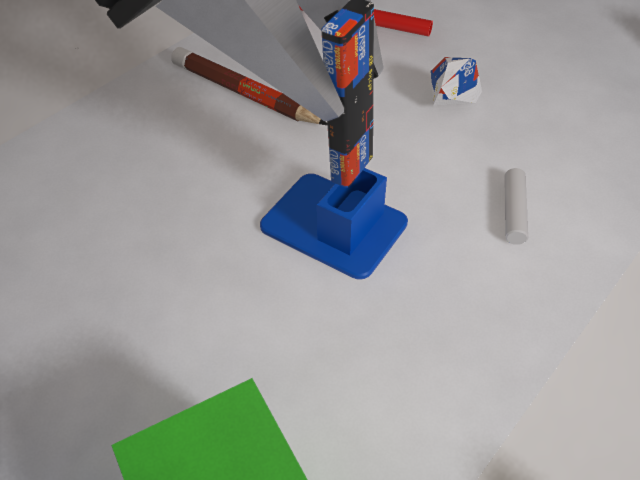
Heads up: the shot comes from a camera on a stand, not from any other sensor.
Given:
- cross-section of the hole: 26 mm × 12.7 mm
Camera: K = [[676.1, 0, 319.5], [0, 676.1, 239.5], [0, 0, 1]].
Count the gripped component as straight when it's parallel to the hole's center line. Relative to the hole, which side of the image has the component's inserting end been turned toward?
Right
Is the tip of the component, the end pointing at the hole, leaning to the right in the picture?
Yes
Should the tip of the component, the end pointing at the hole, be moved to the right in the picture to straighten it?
No
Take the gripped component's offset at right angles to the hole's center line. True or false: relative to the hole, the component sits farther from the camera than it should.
True
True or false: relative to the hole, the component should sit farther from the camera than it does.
False
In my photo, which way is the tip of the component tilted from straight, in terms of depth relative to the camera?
Away from the camera
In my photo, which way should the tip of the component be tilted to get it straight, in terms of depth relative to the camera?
Toward the camera
